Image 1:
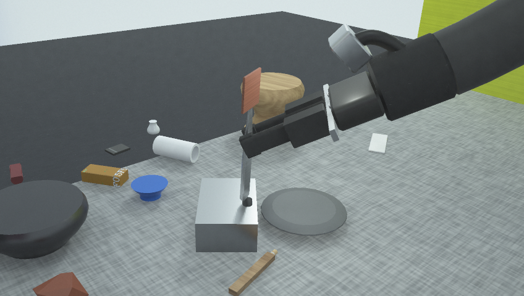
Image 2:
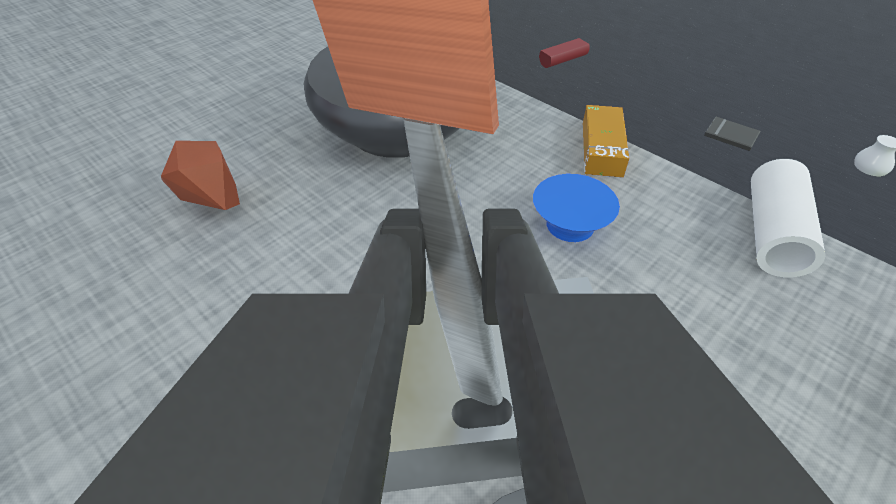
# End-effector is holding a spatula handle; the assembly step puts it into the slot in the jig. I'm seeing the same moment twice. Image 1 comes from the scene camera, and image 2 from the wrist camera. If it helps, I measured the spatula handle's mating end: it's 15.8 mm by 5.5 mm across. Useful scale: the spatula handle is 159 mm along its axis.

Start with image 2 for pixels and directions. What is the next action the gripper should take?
Swing the spatula handle's back end 7° to the right and 4° away from the viewer, pivoting on its bottom. Roll it 33° anticlockwise, as seen from its back end. Move the spatula handle 3 mm toward the viewer. Then guide it straight in.

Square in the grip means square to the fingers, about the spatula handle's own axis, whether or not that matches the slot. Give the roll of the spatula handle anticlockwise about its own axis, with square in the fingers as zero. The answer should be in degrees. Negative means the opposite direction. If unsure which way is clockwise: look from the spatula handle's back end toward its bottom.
-26

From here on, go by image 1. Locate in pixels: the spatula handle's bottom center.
(244,198)

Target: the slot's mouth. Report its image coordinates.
(247,201)

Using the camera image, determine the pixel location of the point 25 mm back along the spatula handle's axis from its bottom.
(245,181)

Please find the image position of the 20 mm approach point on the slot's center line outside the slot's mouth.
(247,186)

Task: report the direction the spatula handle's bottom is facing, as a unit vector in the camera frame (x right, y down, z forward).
[-0.07, 0.83, 0.55]

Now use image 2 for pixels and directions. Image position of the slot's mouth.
(482,411)

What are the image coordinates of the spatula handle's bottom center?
(482,397)

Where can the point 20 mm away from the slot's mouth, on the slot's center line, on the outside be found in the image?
(484,383)

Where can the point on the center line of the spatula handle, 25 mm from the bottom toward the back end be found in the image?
(474,363)

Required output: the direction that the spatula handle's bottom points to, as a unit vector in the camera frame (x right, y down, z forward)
[0.14, 0.64, 0.76]

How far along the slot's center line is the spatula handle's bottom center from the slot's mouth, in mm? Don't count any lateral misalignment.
4 mm

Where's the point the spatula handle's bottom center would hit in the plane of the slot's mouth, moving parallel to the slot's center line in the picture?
(481,402)

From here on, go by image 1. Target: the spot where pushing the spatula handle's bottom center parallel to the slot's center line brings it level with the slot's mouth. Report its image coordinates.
(244,201)
